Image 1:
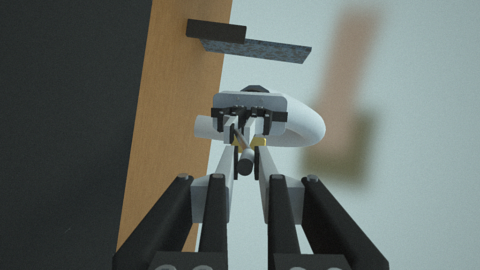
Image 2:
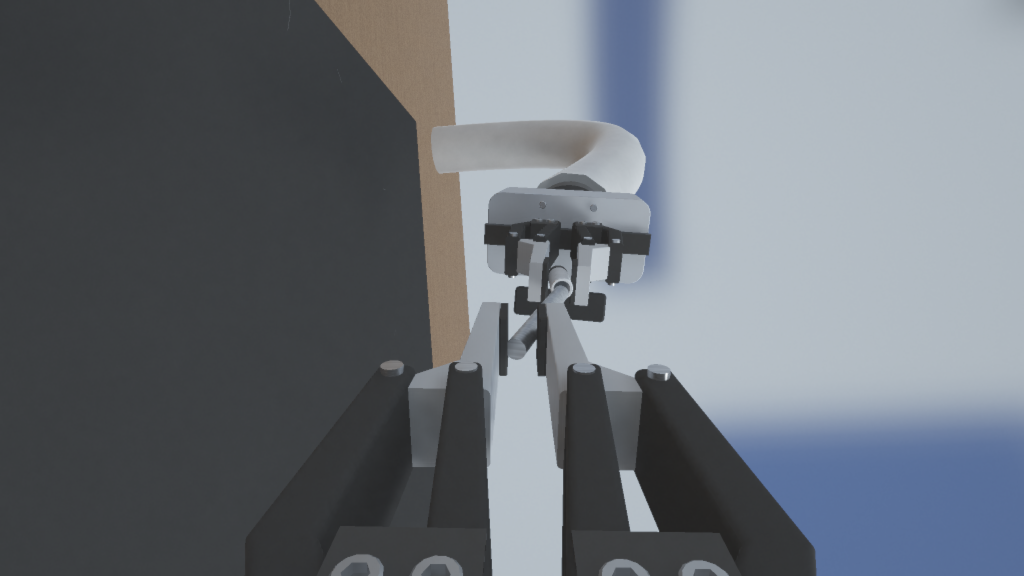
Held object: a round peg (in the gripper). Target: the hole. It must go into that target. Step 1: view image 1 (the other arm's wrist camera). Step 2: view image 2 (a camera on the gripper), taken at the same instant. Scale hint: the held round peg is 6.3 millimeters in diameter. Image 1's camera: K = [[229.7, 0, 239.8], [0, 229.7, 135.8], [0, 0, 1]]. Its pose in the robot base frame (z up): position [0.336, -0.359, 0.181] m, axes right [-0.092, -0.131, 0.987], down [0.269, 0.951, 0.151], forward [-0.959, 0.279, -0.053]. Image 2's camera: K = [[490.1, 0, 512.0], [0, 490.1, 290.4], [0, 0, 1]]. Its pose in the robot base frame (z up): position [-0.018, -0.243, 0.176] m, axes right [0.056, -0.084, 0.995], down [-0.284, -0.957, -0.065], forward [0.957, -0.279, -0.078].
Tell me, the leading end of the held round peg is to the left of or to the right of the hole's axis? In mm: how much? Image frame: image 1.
0.9 mm left
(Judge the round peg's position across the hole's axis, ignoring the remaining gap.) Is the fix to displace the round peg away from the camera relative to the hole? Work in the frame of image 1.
No
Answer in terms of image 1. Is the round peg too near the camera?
No
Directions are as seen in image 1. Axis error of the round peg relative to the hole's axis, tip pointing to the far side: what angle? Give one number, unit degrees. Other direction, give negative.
-5
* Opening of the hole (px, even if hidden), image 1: (248, 154)
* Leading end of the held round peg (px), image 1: (248, 151)
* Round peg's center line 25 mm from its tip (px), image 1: (242, 142)
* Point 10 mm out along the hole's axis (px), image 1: (249, 150)
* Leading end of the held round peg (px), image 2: (560, 293)
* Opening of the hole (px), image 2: (561, 288)
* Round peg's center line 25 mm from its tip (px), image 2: (547, 309)
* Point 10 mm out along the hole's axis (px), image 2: (563, 295)
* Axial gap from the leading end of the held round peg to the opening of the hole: 9.4 mm
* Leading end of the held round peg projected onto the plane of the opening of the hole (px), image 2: (559, 286)
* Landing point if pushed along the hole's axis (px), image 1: (246, 155)
